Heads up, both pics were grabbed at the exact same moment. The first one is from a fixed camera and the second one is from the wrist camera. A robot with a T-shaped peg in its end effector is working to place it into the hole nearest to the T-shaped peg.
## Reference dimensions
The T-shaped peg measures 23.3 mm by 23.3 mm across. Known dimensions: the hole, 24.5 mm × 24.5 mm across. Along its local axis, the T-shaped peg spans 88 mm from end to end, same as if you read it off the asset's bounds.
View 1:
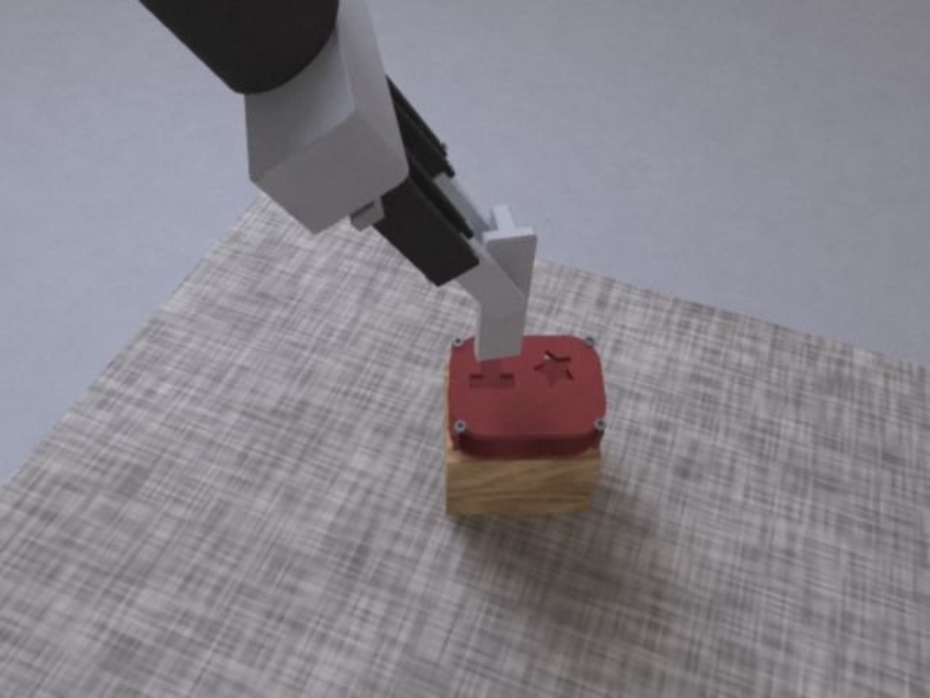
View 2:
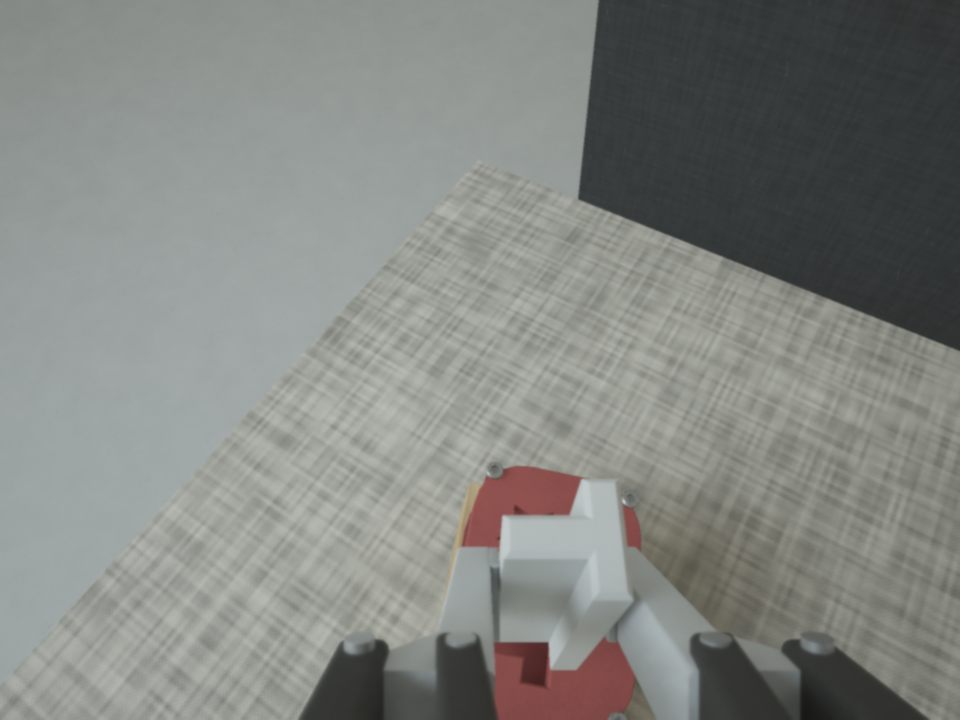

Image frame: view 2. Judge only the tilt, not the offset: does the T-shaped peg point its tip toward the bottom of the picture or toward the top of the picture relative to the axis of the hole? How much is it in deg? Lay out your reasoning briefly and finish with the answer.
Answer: Tip at (533, 627)
50 mm back along its center line: (548, 585)
If it were straight, that would be at (575, 591)
The difference has a component of 5.1 px toward the top of the picture
At about 4.39 px/mm, that's 5.1 / 4.39 = 1.2 mm
Its back end leans asin(1.2 / 50) = 1° that way, so its tip points toward the bottom of the picture
=> 1° down

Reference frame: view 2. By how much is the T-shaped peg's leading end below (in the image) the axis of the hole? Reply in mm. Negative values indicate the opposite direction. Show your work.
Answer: Tip at (533, 627), hole at (516, 639)
Gap along the axis ≈ 29.6 mm
Pushed straight in, it lands at (516, 642)
Its miss has a component of 3.2 px toward the bottom of the picture
Scale that way ≈ 3.19 px/mm
Offset = 3.2 / 3.19 = 1.0 mm
=> 1.0

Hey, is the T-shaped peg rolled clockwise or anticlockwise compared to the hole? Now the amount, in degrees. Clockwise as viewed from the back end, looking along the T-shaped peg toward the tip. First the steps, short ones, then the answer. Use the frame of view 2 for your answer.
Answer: Across its tip, its midline runs from (498, 627) to (568, 627)
Matched to the hole, that would run from (499, 621) to (568, 634)
So it's rolled about 10° anticlockwise
=> 10° anticlockwise

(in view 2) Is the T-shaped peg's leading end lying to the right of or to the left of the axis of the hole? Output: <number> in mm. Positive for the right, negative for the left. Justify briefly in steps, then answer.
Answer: Tip at (533, 627), hole at (516, 639)
Gap along the axis ≈ 29.6 mm
Pushed straight in, it lands at (516, 642)
Its miss has a component of 0.2 px to the left
Scale that way ≈ 2.93 px/mm
Offset = 0.2 / 2.93 = 0.1 mm
=> -0.1

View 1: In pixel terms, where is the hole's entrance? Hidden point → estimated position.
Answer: (491, 368)

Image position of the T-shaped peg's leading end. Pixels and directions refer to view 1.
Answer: (493, 342)

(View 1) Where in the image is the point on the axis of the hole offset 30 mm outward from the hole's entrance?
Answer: (495, 341)

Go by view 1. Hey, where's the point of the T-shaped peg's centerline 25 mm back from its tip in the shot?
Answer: (496, 312)

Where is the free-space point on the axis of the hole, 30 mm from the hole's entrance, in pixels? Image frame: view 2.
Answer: (534, 623)

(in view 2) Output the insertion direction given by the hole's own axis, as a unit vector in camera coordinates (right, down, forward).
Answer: [-0.13, 0.51, 0.85]

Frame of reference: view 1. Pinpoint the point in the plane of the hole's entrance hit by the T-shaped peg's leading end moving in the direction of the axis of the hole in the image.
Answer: (490, 369)

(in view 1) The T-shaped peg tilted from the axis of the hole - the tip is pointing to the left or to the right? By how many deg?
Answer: 1° right

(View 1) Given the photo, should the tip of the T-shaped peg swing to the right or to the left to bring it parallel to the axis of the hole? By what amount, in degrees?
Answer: 1° left
